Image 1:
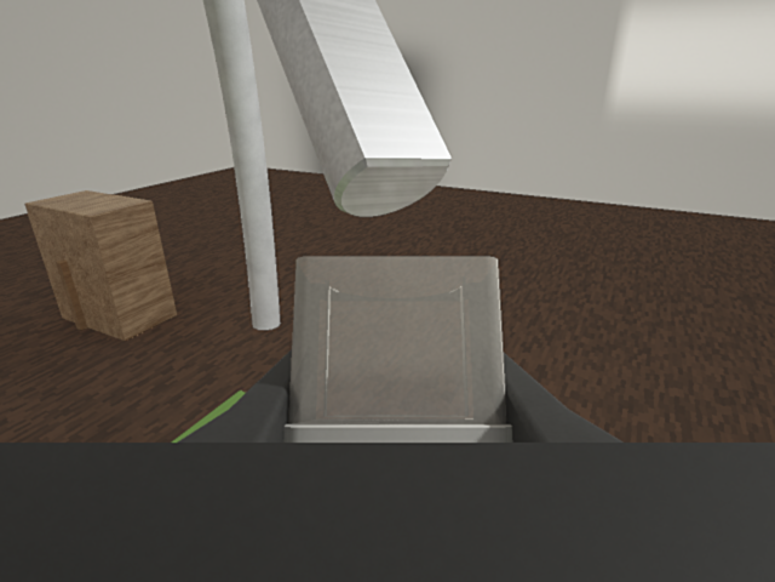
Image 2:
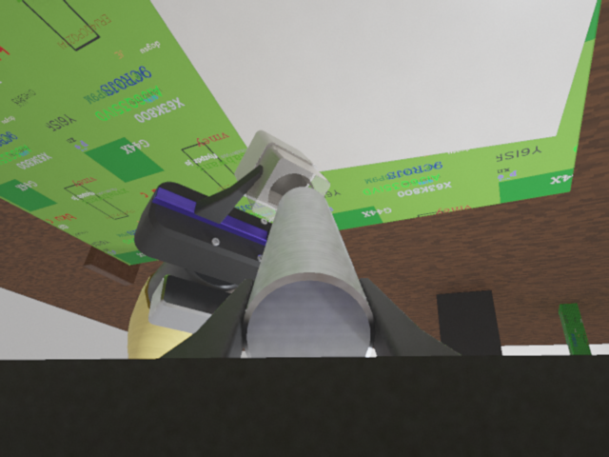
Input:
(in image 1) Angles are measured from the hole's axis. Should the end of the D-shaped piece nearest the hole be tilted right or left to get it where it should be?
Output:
left

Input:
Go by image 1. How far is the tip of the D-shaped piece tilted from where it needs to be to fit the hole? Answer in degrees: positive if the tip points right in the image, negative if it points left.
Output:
+21°

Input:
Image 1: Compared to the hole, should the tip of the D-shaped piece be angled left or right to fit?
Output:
Left.

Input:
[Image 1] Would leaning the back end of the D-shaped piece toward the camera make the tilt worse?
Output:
No

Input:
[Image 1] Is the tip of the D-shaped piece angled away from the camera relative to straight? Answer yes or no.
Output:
no
